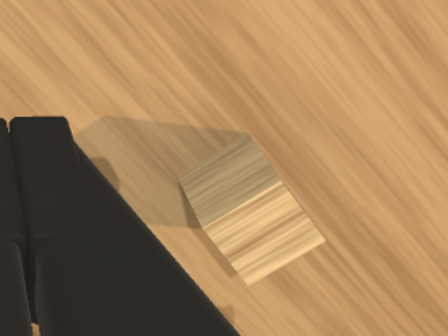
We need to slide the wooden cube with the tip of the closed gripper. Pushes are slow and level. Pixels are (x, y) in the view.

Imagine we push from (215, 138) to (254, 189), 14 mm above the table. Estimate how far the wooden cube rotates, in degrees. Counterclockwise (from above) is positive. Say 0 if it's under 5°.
-37
